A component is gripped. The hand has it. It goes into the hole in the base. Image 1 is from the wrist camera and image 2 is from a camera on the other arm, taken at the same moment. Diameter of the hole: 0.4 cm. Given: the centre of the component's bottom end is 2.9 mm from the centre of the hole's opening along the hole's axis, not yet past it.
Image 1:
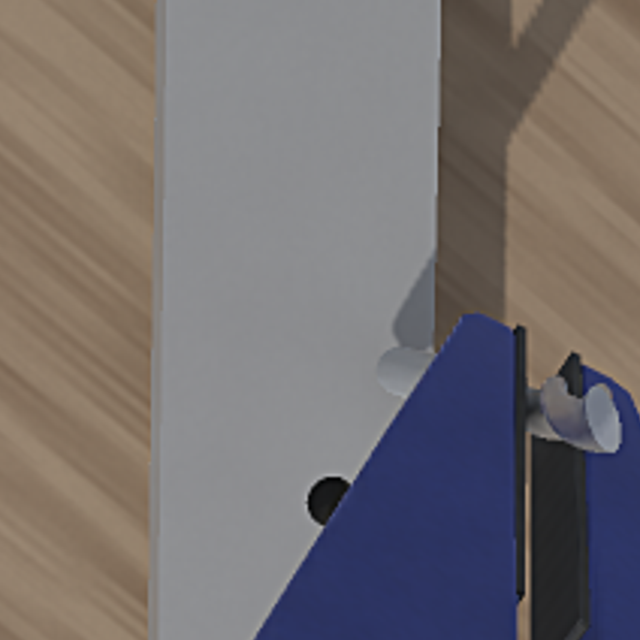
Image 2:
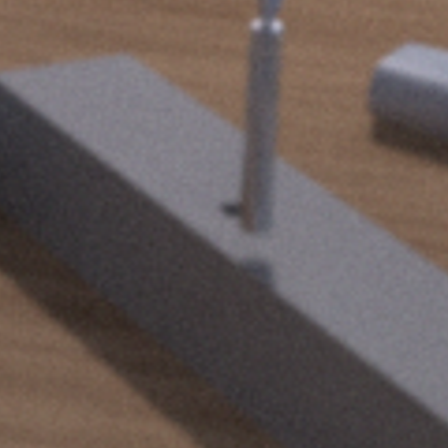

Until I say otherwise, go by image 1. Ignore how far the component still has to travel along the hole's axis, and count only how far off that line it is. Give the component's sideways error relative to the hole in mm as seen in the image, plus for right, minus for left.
+4.8 mm
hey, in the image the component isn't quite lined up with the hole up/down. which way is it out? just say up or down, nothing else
up
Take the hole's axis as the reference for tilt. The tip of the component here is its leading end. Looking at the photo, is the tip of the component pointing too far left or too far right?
It's pointing too far left.
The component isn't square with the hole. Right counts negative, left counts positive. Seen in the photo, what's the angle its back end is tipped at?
-2°
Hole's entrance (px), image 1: (332, 502)
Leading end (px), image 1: (398, 370)
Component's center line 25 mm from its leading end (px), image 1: (471, 387)
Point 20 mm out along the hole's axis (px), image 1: (368, 531)
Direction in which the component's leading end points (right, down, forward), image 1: [-0.18, -0.08, 0.98]
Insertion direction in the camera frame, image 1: [-0.14, -0.08, 0.99]
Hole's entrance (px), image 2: (236, 209)
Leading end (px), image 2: (255, 229)
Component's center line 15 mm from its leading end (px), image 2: (262, 109)
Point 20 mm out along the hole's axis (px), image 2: (251, 52)
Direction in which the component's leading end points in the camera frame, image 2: [-0.02, 0.95, 0.32]
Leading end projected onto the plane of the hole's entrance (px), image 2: (252, 252)
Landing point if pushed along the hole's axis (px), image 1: (393, 368)
